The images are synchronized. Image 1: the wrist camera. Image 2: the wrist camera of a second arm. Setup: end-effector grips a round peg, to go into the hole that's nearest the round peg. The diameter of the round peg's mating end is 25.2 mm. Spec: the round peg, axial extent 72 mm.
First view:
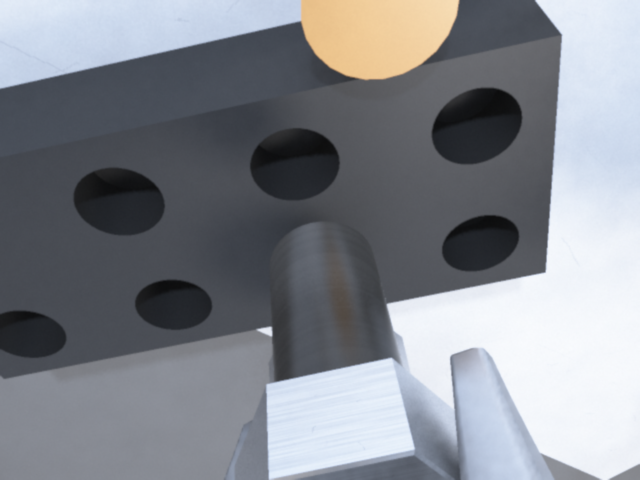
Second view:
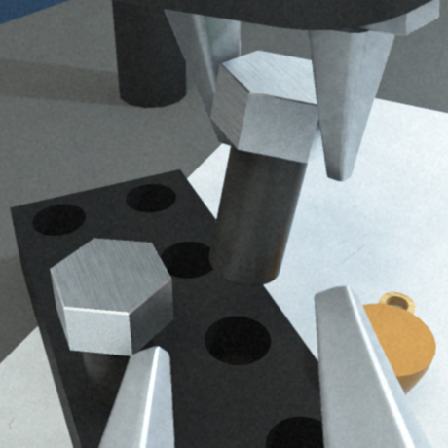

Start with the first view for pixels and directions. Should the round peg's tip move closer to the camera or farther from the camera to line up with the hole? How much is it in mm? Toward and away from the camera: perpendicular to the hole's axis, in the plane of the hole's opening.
0 mm
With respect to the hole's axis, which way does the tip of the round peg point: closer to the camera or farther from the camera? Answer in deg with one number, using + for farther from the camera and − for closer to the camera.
+9
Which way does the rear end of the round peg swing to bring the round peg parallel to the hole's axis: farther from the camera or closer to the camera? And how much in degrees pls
9° farther
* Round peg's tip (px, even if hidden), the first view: [321, 263]
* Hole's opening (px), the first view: [295, 166]
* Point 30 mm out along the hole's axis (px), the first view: [303, 237]
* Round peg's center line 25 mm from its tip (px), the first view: [332, 332]
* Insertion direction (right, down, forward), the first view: [-0.09, -0.68, 0.73]
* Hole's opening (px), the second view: [237, 339]
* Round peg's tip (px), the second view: [244, 265]
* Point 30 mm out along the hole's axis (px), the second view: [238, 280]
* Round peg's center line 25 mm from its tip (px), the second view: [257, 205]
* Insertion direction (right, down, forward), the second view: [0.02, 0.85, 0.53]
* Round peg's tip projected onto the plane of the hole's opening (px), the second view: [241, 346]
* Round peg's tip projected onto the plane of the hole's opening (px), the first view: [308, 163]
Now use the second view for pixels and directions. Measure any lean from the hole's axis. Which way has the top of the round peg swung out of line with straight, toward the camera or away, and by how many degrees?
Away from the camera, 3°
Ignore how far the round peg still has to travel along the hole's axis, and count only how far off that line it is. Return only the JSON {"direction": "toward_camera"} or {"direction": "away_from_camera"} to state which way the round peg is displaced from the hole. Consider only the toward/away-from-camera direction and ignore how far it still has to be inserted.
{"direction": "toward_camera"}
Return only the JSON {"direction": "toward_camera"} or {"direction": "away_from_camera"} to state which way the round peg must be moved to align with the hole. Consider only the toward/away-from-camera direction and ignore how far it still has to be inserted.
{"direction": "away_from_camera"}
